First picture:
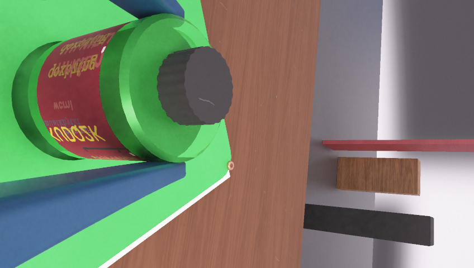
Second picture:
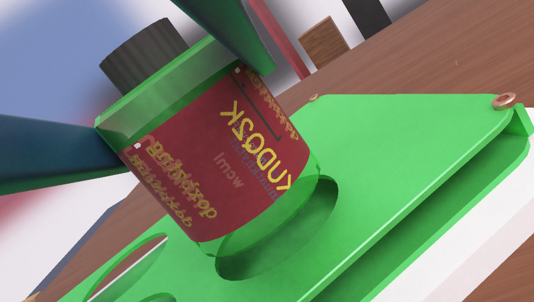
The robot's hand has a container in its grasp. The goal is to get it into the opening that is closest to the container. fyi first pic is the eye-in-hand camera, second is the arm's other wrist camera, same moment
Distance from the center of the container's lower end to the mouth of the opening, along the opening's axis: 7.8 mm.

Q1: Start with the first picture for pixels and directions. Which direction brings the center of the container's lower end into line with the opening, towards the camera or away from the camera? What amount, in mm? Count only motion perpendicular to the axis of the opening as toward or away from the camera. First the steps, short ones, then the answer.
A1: The first picture: leading end at (86, 99), opening at (75, 101)
The second picture: leading end at (261, 206), opening at (274, 222)
Let g be the gap along the axis, d the offset away from the first picture's camera, and s the offset downward in the first picture
s ≈ -0.1 mm
In the first picture it looks 4.8 mm out along the axis: 0.53 g + 0.85 d = 4.8
In the second picture it looks 7.4 mm out along the axis: 0.91 g + 0.41 d - 0.03 s = 7.4
Solving: g = 7.8 mm, d = 0.8 mm
So: Towards, 0.8 mm

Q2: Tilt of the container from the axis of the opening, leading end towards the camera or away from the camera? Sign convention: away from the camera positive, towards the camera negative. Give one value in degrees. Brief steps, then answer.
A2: If it were straight, the container would be seen about 34° from end-on
It's seen about 34° from end-on
Its back end leans 34 - 34 = 0°
So: 0
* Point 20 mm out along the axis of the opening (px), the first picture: (102, 98)
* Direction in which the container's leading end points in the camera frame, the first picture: [-0.83, 0.01, 0.56]
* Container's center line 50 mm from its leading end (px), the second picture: (174, 93)
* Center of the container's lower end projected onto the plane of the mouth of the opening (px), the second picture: (273, 221)
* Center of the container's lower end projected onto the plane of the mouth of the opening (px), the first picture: (76, 100)

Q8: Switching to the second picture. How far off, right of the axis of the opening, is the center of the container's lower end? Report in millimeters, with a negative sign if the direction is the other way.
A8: 0.0

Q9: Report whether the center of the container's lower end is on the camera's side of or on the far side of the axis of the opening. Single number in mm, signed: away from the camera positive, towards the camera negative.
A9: 0.7
